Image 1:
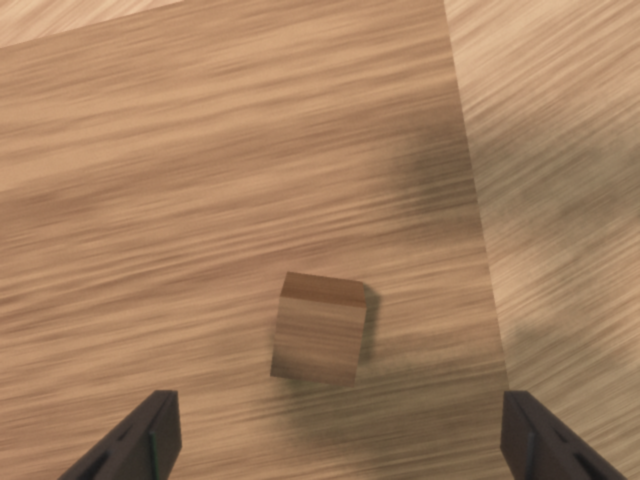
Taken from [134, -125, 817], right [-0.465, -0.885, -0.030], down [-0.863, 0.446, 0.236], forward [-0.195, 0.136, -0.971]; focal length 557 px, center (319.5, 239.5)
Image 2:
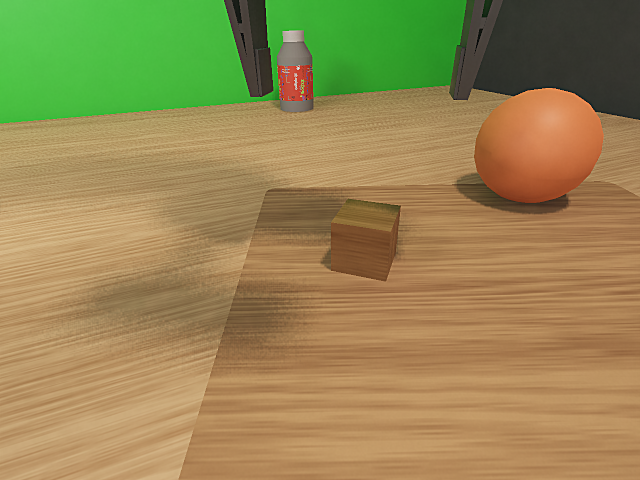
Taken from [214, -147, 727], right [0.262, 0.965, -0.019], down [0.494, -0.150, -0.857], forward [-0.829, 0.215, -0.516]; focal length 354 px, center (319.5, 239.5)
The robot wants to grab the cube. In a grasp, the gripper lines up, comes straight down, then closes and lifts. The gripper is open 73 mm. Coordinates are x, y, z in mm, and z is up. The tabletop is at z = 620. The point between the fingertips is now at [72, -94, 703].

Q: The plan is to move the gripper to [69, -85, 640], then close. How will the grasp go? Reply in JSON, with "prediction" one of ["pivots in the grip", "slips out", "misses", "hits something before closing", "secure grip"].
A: {"prediction": "secure grip"}

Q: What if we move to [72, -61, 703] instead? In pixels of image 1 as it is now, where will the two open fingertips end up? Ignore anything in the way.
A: [62, 474] and [369, 476]

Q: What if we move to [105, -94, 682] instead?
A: [136, 267] and [423, 265]
